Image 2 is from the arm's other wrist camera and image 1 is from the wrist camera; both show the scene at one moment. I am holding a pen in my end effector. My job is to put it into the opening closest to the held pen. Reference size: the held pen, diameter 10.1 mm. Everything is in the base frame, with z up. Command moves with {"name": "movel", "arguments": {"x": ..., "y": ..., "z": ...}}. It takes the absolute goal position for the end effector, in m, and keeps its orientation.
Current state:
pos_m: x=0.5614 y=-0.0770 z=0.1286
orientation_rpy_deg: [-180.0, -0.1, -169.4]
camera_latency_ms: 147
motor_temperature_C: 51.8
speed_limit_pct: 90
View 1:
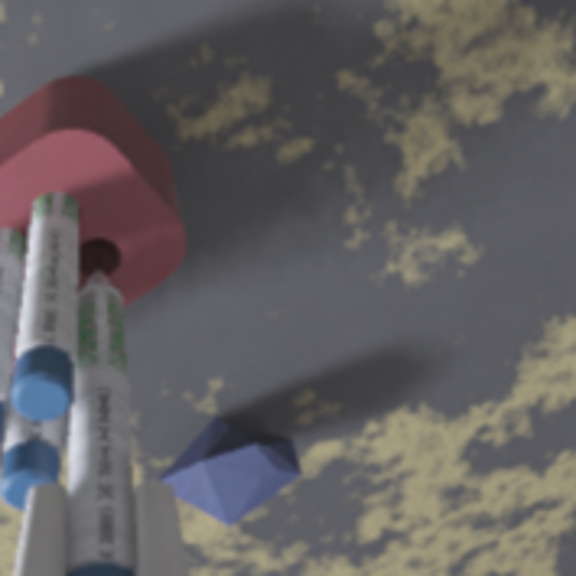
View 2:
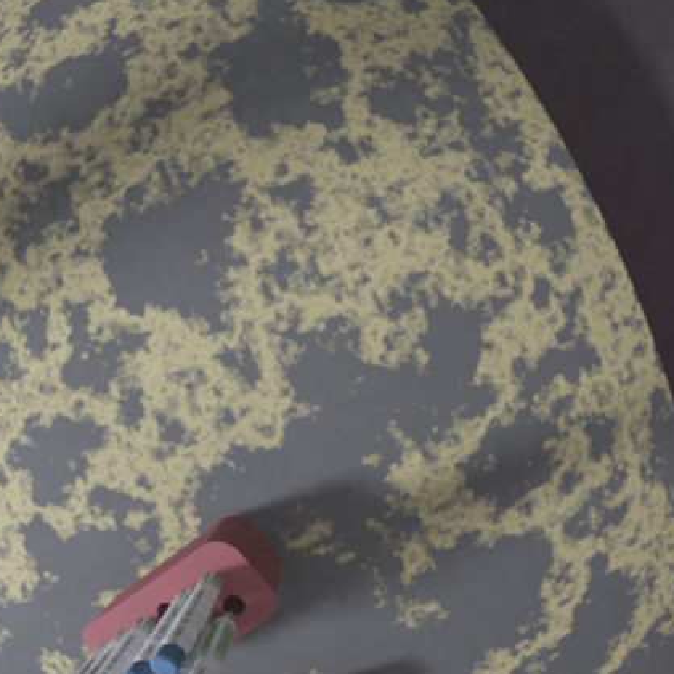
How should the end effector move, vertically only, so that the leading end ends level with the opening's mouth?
{"name": "movel", "arguments": {"x": 0.5614, "y": -0.0770, "z": 0.1224}}

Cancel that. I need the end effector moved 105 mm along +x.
{"name": "movel", "arguments": {"x": 0.6664, "y": -0.0770, "z": 0.1286}}
